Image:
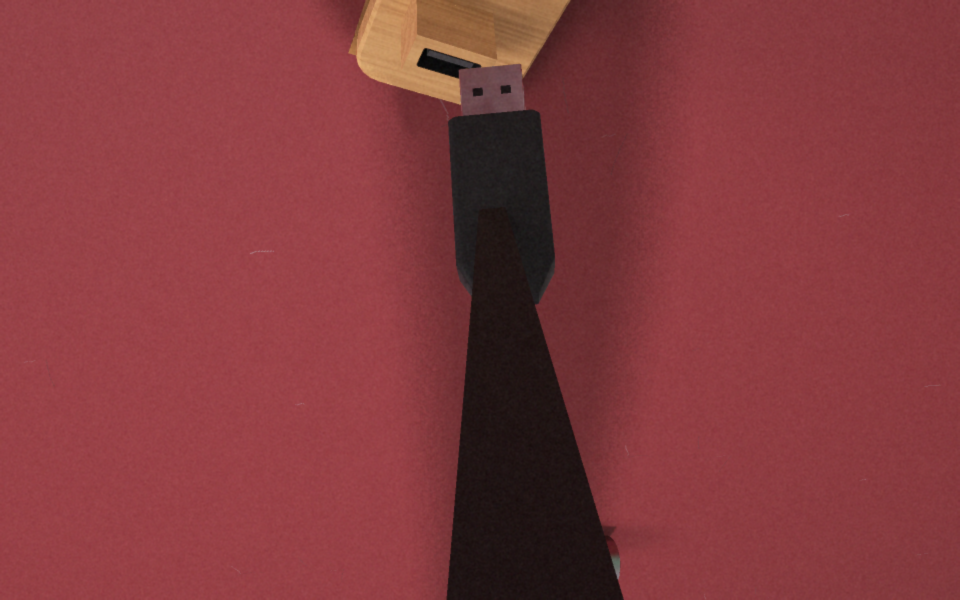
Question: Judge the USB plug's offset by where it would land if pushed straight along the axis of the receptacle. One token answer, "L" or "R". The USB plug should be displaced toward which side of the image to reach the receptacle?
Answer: L
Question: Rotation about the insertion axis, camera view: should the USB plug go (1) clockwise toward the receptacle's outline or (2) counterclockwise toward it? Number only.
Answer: 1
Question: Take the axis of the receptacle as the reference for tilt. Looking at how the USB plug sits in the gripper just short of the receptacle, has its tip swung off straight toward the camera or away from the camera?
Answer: Its tip has swung 12° toward the camera.
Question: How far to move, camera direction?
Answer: 4.3 mm away from the camera.
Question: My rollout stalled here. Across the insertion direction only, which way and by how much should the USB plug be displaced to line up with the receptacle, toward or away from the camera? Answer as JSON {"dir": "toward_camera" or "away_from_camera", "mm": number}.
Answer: {"dir": "away_from_camera", "mm": 4.3}
